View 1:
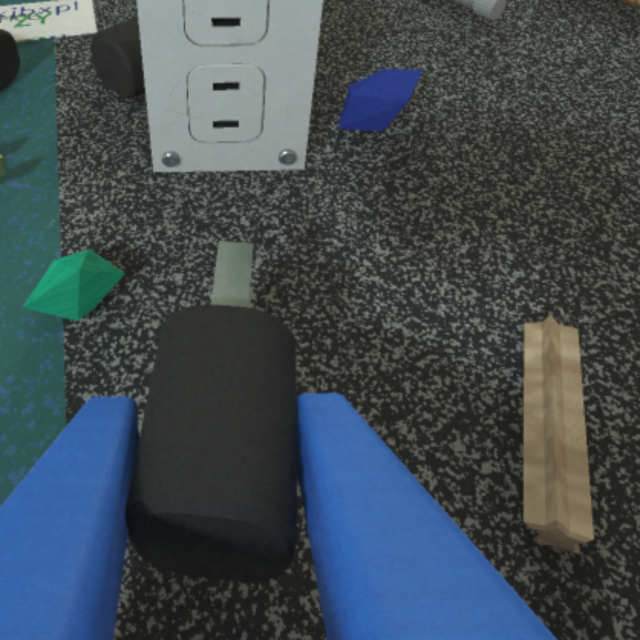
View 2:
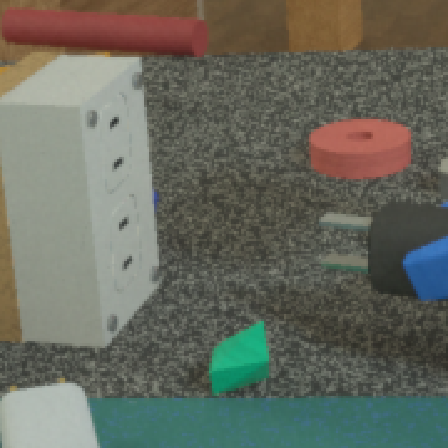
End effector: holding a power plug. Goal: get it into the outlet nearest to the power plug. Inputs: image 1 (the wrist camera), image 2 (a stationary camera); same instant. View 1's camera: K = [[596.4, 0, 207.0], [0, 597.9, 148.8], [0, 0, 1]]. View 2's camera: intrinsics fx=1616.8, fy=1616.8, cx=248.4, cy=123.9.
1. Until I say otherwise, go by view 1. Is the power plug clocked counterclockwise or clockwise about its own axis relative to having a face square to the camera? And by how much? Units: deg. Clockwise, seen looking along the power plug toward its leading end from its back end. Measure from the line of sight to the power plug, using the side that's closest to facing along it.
Counterclockwise, 3 degrees
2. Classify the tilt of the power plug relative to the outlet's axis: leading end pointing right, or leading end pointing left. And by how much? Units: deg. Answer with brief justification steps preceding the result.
Leading end at (235, 266)
30 mm back along its center line: (221, 419)
If it were straight, that would be at (244, 421)
The difference has a component of 23.0 px left
At about 6.59 px/mm, that's 23.0 / 6.59 = 3.5 mm
Its back end leans asin(3.5 / 30) = 7° that way, so its leading end points right
So: Right, 7 degrees
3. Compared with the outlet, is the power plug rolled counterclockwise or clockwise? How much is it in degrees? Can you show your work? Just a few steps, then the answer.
Across its leading end, its midline runs from (219, 264) to (252, 267)
Matched to the outlet, that would run from (219, 264) to (252, 267)
So it's rolled about 0°
So: 0 degrees
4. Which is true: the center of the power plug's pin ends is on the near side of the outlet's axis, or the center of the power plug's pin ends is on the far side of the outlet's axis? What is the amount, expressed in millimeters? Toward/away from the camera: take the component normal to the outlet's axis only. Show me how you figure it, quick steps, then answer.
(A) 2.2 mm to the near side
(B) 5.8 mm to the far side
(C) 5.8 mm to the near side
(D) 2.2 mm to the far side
View 1: leading end at (235, 266), outlet at (226, 105)
View 2: leading end at (323, 239), outlet at (125, 243)
Let g be the gap along the axis, d the offset away from view 1's camera, and s the offset to the right in view 1
s ≈ 0.2 mm
In view 1 it looks 30.5 mm out along the axis: 0.57 g + 0.82 d = 30.5
In view 2 it looks 55.9 mm out along the axis: 0.92 g + 0.18 d + 0.34 s = 55.9
Solving: g = 61.8 mm, d = -5.8 mm
So: C
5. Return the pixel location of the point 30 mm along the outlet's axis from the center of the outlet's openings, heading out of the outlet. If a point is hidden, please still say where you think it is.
(229, 178)
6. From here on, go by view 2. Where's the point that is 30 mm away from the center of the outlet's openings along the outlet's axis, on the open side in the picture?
(220, 250)
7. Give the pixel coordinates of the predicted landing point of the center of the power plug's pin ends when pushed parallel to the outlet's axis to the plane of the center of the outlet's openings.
(124, 225)
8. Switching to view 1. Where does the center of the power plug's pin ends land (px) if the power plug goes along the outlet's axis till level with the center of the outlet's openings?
(225, 88)
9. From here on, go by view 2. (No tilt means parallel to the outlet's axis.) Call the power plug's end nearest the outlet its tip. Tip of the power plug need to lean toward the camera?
Yes
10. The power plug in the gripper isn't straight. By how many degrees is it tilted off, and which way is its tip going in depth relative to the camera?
6°, tip away from the camera
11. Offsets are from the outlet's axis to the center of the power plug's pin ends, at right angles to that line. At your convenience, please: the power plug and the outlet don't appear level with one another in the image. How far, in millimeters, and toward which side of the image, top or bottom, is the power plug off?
Toward the top, 5.1 mm
